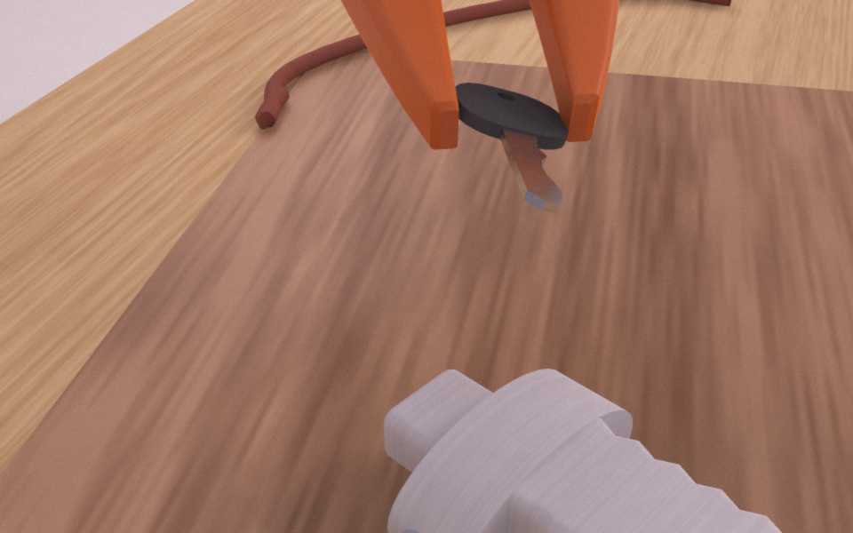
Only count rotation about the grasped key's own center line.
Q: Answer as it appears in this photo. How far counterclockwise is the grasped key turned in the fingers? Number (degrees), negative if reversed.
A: -18
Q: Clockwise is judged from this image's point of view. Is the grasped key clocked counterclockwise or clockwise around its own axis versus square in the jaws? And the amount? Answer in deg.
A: Clockwise, 18°
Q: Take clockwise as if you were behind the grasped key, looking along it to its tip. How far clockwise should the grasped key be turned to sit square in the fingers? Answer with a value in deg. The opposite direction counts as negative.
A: 18
